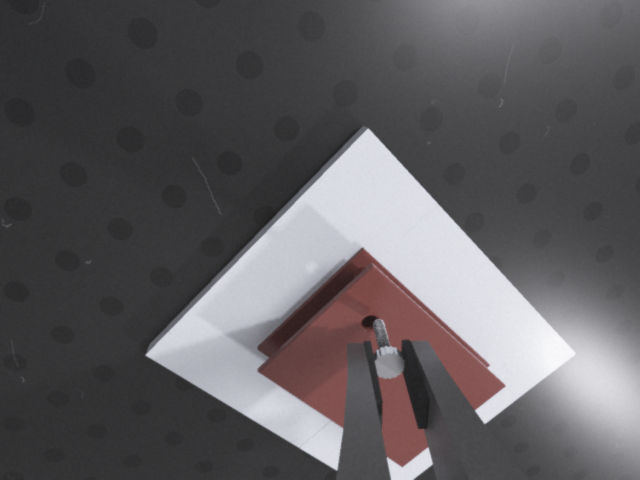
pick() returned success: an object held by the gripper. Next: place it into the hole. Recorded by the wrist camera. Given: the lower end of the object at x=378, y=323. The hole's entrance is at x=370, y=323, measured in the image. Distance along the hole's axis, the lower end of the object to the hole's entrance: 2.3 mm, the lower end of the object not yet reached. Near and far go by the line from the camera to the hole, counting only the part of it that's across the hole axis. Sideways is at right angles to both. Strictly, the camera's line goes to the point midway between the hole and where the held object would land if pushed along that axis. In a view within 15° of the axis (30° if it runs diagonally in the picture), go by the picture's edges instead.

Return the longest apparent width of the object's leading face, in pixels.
12 px
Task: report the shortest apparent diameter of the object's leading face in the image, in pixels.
10 px
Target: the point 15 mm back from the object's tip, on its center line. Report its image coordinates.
x=387, y=362
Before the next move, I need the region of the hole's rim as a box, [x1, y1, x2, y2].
[361, 316, 378, 330]
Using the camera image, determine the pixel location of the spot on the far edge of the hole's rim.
x=373, y=330
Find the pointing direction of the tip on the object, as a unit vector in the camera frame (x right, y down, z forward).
[-0.01, -0.39, 0.92]
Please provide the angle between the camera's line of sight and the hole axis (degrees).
37°
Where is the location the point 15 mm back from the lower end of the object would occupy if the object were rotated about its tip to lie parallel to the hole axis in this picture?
x=395, y=361
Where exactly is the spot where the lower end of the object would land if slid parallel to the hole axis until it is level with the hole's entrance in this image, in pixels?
x=376, y=318
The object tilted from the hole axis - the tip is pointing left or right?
Right
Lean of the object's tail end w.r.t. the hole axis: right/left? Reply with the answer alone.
Left
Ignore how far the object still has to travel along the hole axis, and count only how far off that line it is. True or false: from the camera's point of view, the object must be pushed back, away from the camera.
True
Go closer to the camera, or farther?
Farther.
